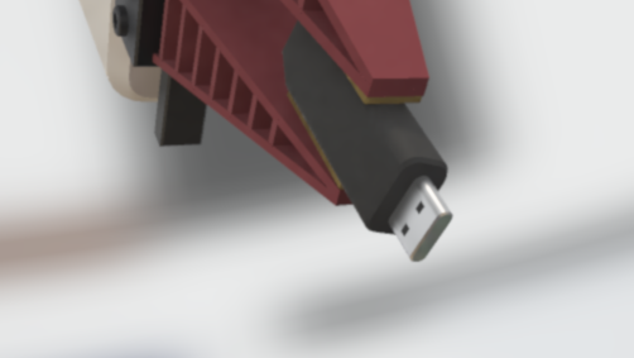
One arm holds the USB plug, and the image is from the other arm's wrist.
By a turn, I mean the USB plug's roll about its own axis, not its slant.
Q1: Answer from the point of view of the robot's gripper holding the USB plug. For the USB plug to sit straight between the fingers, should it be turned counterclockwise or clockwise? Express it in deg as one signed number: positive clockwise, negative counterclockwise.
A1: 15
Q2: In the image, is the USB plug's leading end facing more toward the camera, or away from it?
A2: Toward
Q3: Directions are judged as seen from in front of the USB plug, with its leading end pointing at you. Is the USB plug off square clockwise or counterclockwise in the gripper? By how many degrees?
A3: Clockwise, 15°
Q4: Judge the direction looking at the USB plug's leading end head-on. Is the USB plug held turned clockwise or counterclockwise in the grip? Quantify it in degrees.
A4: Clockwise, 15°
